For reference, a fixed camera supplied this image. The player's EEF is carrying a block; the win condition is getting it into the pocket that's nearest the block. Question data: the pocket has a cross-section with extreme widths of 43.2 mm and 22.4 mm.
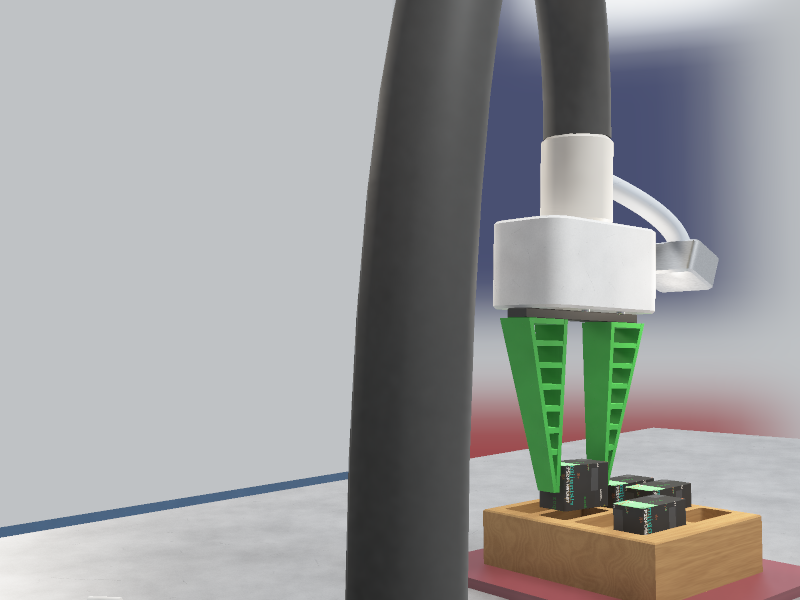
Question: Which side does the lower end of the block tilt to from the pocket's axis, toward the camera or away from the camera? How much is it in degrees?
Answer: 2° toward

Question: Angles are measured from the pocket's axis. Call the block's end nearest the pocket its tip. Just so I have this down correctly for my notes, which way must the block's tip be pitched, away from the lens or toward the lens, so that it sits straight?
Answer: Away

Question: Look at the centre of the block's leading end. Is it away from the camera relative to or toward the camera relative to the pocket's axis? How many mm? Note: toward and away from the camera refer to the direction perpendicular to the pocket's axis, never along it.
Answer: Hard to tell from this view: somewhere between 11.0 mm toward and 2.0 mm away. A closer look or another angle would help.

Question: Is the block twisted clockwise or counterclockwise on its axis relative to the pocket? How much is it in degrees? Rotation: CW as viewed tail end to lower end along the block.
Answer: 0°

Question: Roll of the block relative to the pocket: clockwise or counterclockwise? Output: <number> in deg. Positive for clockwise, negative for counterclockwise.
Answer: 0

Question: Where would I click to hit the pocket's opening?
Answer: (574, 512)

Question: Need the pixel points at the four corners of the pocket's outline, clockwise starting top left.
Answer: (537, 515), (582, 505), (610, 510), (565, 520)

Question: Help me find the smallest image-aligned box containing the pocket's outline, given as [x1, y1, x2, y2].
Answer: [537, 505, 610, 520]

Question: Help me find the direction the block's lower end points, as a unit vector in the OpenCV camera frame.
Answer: [-0.02, 1.00, -0.05]

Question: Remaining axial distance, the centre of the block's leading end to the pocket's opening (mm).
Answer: 4.0 mm

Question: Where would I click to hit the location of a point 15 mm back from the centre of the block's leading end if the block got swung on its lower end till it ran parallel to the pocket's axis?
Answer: (573, 481)

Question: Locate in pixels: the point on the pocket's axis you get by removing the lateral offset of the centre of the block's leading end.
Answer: (573, 506)

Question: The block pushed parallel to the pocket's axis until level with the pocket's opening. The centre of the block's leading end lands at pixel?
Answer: (574, 512)

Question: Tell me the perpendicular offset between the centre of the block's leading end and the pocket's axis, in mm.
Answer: 0.0
